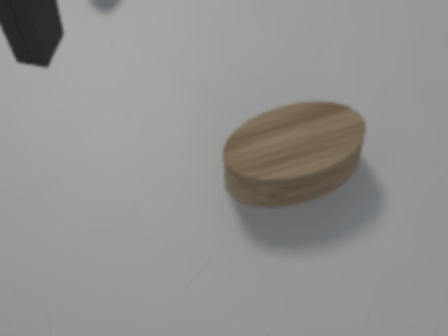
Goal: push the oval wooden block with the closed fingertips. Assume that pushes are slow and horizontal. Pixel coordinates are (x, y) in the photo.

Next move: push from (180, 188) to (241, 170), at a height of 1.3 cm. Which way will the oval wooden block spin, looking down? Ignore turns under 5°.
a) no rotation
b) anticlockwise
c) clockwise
a
